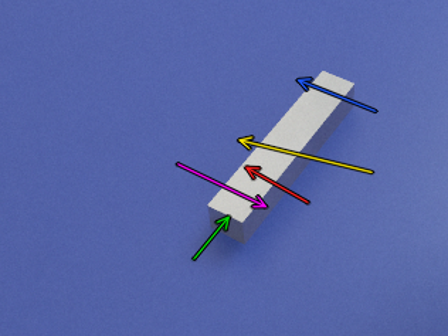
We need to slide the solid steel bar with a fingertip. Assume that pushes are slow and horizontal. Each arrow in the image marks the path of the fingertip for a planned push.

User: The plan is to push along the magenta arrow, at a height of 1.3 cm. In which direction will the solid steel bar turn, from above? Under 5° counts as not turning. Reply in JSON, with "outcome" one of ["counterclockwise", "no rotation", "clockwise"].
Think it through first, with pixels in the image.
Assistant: The push goes from (177, 164) to (265, 206).
In the image, it goes mostly right.
The center of mass is at (286, 152).
The push's line passes below the center of mass.
Pushing right, below the center of mass, turns it counterclockwise.
Answer: {"outcome": "counterclockwise"}
